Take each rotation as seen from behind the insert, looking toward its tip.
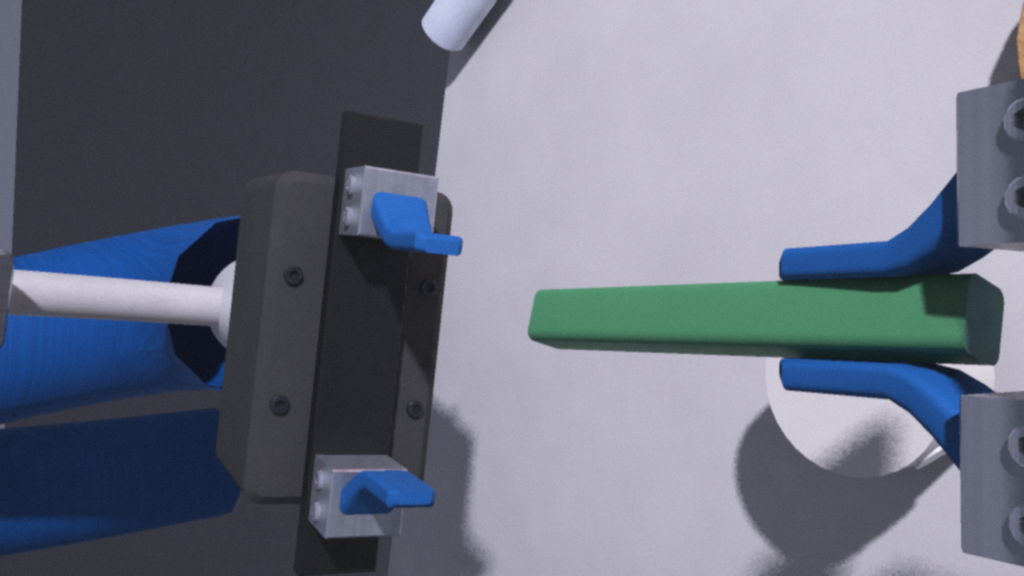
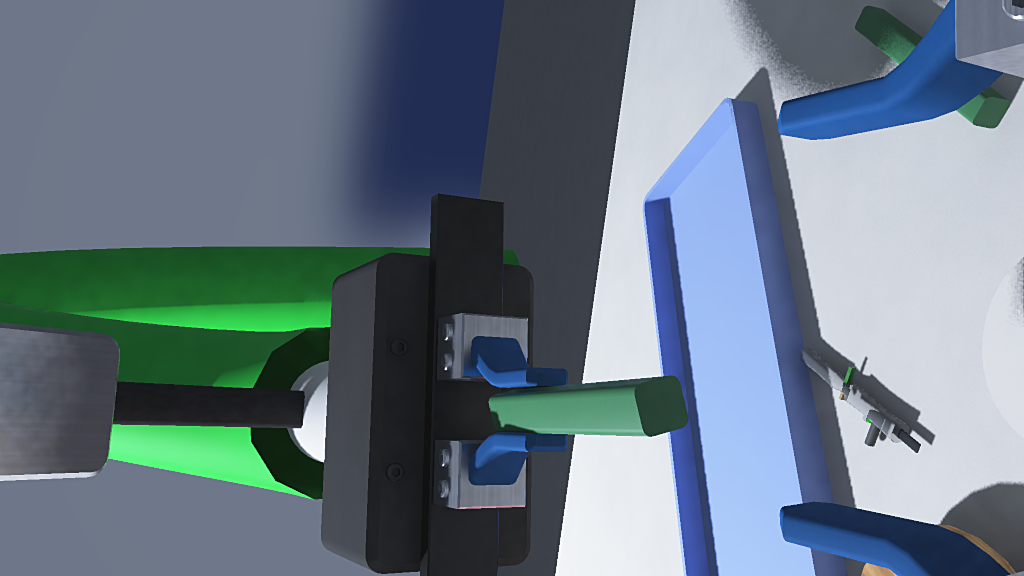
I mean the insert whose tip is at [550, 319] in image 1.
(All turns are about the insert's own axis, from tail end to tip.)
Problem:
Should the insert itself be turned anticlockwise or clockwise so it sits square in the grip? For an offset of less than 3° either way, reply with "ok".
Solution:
anticlockwise
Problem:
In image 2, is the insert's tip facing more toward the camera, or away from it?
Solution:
toward
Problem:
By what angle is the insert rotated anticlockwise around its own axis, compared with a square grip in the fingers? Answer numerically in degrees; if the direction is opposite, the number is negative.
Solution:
-15
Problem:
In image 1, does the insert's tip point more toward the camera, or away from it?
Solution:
away
